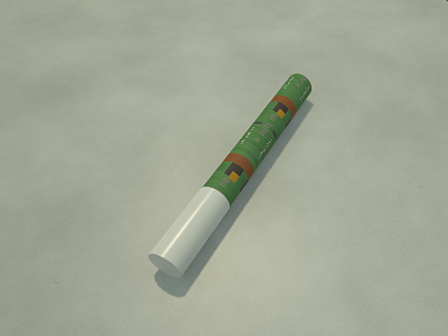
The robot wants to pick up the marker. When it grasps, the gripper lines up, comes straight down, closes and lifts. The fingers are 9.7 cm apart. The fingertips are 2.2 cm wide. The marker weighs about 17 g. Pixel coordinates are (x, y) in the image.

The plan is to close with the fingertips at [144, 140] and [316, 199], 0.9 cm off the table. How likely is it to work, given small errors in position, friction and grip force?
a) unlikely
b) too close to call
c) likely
b
